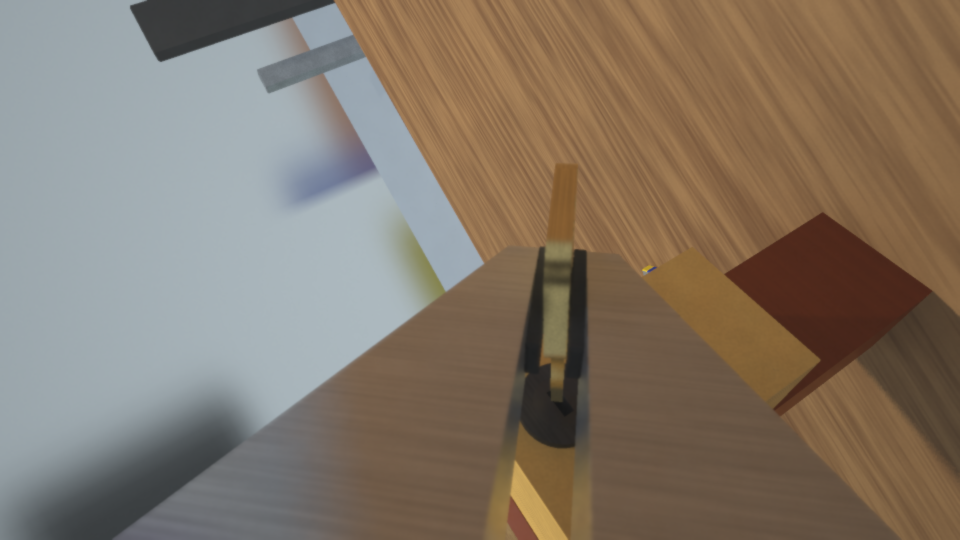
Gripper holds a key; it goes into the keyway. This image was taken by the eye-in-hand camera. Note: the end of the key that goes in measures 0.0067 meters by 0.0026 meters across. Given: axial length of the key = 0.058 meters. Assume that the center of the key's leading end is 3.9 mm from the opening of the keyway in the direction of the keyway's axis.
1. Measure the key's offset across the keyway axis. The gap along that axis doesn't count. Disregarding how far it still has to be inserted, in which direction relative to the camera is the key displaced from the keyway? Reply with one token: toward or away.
toward
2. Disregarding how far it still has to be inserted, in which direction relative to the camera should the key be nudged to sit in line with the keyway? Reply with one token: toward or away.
away
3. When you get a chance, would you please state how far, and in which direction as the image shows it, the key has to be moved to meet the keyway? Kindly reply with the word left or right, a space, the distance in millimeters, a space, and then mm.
right 0.9 mm
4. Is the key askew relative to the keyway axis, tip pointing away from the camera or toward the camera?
toward
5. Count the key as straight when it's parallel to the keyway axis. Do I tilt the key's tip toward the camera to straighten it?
No.
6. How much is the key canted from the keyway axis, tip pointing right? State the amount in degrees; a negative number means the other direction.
4
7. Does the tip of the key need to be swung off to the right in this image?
No.
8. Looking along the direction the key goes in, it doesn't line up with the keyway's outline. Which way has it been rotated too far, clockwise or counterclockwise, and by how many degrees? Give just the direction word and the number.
clockwise 41
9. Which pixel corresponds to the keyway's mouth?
(560, 401)
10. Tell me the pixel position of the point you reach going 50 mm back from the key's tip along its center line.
(561, 241)
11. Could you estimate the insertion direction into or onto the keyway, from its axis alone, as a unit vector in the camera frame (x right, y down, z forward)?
[0.04, 0.59, 0.80]
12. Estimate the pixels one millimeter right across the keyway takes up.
4.4
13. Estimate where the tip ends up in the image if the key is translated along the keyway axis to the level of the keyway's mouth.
(555, 404)
